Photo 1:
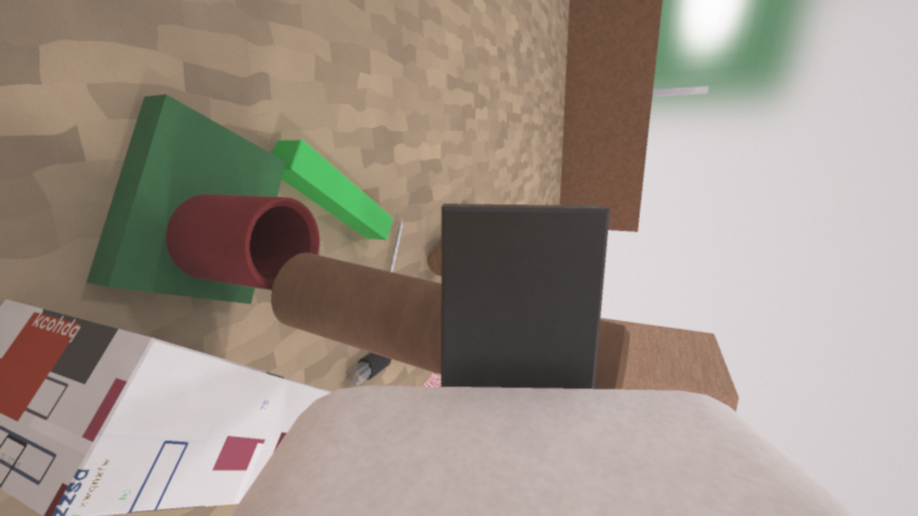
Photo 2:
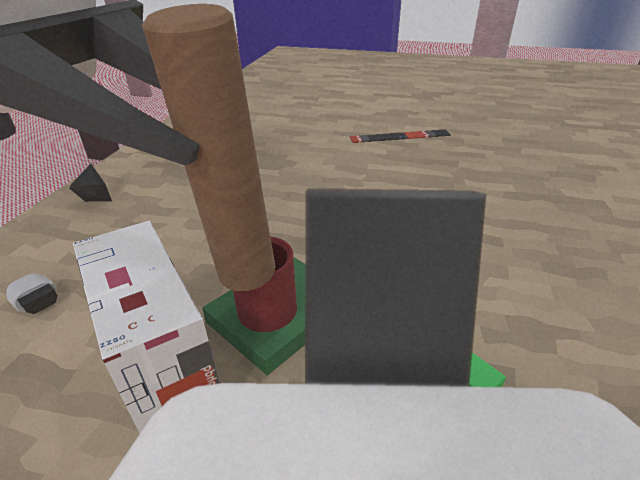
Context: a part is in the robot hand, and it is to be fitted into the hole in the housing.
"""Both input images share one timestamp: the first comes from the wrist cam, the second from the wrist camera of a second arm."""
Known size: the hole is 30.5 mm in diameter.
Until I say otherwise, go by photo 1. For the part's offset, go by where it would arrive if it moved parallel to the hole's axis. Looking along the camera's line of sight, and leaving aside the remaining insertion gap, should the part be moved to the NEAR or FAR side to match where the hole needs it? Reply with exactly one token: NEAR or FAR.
NEAR
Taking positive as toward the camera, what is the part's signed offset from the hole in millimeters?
-7 mm
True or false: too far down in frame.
True
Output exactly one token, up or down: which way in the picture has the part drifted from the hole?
down
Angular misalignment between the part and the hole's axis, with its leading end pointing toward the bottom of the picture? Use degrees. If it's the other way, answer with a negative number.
-5
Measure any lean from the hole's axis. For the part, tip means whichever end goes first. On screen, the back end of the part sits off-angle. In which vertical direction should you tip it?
Up
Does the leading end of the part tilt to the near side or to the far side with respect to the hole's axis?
Near side
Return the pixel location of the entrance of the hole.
(286, 244)
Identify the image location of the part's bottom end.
(297, 288)
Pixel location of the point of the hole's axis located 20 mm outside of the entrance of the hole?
(326, 248)
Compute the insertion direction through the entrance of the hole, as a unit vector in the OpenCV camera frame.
[-0.92, -0.09, 0.38]
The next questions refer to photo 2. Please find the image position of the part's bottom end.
(247, 272)
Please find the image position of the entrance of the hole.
(260, 254)
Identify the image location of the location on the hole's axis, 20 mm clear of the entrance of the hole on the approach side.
(256, 225)
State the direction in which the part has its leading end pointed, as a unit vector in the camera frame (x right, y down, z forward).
[0.04, 0.74, 0.67]
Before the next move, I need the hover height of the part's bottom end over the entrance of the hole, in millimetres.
2
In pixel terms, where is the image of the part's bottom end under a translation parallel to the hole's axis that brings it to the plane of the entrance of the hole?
(247, 275)
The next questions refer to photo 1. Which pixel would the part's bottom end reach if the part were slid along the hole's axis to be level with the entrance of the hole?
(293, 287)
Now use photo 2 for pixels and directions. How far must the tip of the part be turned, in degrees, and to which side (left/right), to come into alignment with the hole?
3 degrees, left
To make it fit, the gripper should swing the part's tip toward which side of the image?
Left
